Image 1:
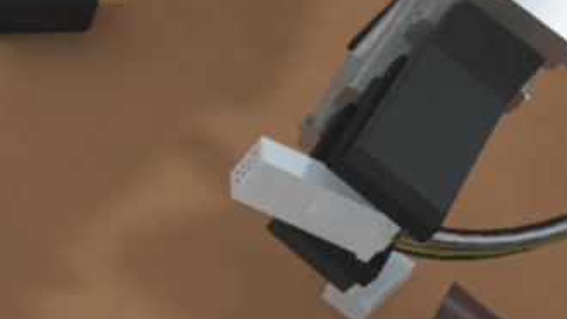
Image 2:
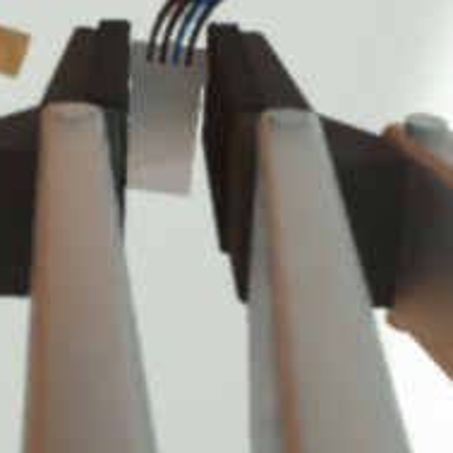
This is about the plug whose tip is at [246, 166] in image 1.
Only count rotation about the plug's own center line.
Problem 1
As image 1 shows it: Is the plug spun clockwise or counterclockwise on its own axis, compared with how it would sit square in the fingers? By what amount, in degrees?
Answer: 7.1° counterclockwise
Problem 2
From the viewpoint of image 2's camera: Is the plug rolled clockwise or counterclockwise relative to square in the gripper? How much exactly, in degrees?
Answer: 7.1° clockwise
